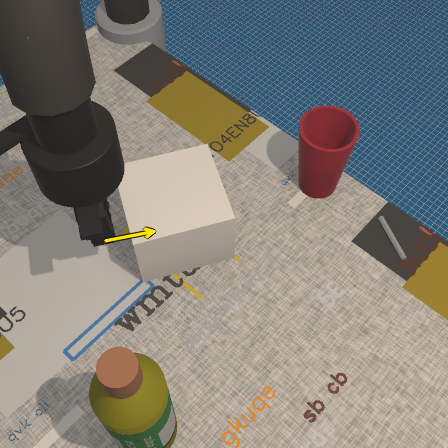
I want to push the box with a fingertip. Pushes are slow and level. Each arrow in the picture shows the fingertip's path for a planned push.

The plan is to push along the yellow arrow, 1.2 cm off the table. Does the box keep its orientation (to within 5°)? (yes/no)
yes
